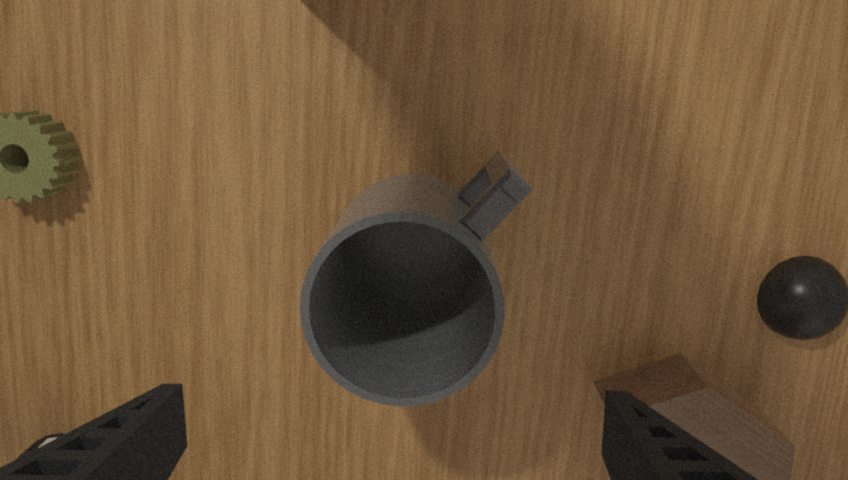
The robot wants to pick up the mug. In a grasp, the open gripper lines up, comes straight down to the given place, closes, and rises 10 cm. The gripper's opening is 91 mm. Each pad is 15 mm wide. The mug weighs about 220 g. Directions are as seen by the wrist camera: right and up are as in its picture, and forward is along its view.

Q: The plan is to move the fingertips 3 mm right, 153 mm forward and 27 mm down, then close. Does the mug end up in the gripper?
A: No.

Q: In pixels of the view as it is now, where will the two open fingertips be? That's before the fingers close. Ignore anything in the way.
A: (310, 389) and (520, 392)
